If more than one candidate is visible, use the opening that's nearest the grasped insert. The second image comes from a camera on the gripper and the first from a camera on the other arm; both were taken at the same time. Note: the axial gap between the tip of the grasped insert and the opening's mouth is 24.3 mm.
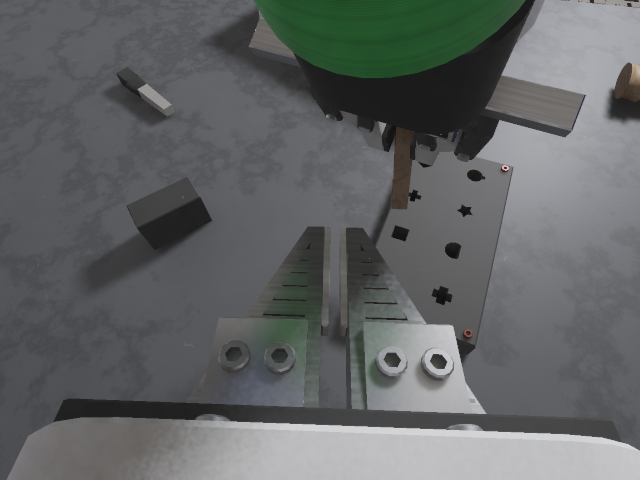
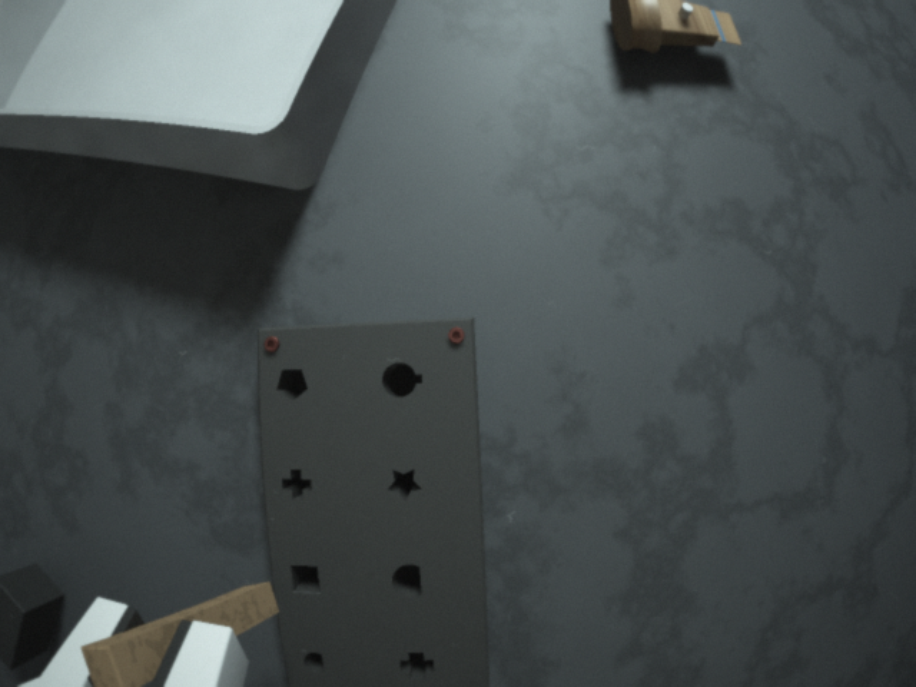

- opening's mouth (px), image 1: (400, 233)
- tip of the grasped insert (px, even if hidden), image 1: (399, 204)
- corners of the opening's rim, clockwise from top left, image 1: (395, 225), (409, 229), (405, 241), (391, 236)
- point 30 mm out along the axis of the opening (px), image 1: (408, 204)
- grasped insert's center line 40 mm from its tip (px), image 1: (403, 146)
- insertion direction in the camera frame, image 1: [0.04, 0.51, 0.86]
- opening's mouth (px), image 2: (305, 579)
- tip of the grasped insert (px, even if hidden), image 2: (262, 598)
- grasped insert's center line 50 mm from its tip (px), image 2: (141, 653)
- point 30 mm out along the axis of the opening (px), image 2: (272, 616)
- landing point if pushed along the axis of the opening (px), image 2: (289, 571)
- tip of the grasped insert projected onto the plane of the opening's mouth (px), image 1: (393, 227)

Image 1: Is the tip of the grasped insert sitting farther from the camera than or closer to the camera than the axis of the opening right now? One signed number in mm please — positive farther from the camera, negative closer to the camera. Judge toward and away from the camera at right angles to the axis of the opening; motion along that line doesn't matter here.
3

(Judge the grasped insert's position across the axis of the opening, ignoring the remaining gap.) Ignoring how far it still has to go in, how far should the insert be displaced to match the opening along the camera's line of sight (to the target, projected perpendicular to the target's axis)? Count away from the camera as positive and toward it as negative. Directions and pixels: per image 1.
-3 mm

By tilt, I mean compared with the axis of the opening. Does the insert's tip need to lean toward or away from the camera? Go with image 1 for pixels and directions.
It needs to lean away from the camera.

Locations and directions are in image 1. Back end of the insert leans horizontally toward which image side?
Left

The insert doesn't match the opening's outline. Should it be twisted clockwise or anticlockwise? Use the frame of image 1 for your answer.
clockwise

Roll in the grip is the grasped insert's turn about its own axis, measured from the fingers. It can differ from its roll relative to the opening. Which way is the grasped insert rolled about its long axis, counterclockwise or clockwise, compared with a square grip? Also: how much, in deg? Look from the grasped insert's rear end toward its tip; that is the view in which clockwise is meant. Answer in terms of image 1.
counterclockwise, 18°
